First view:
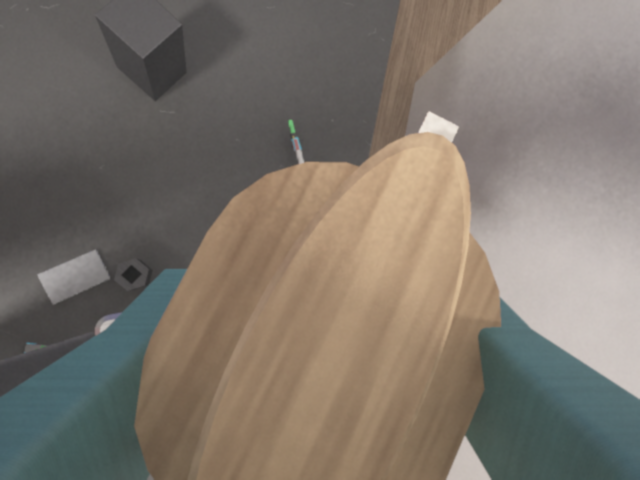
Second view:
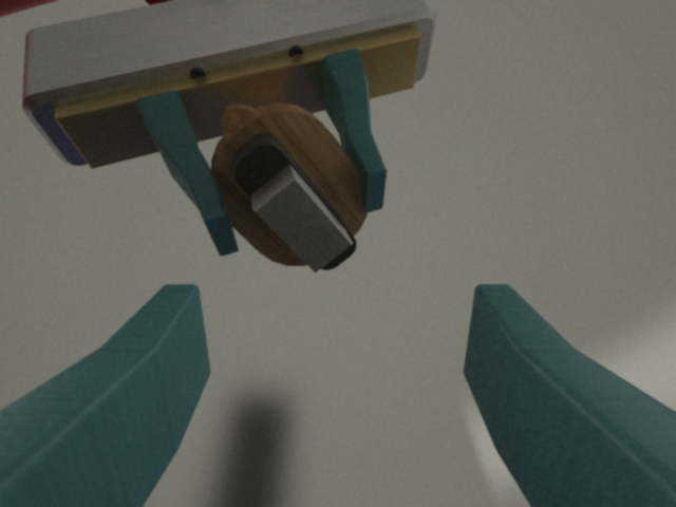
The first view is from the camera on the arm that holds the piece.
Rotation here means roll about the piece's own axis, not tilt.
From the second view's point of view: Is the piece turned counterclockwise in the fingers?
yes
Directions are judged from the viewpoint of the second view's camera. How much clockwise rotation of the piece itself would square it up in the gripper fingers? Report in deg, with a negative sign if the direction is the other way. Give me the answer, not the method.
+26.2
